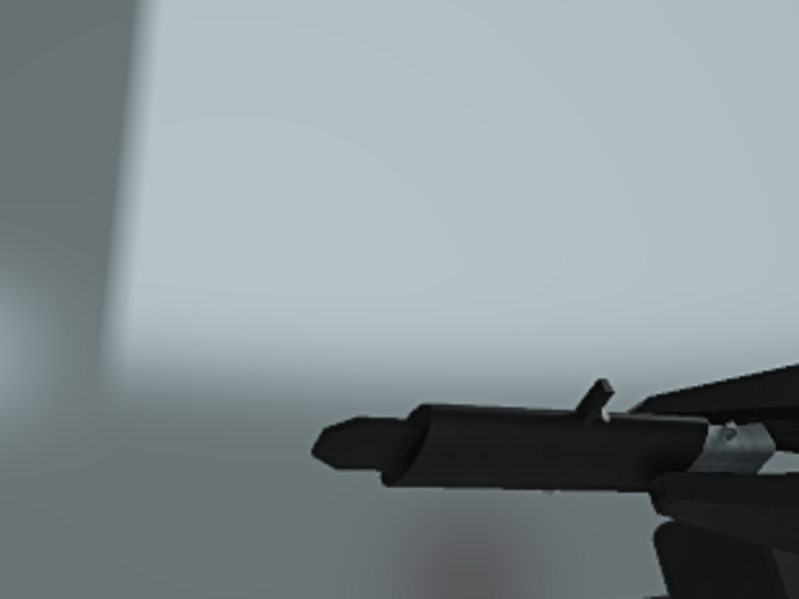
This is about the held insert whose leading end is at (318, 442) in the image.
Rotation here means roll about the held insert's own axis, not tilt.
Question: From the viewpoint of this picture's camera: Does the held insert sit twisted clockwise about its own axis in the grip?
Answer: no
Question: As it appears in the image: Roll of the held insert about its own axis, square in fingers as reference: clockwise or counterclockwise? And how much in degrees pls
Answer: 16° counterclockwise
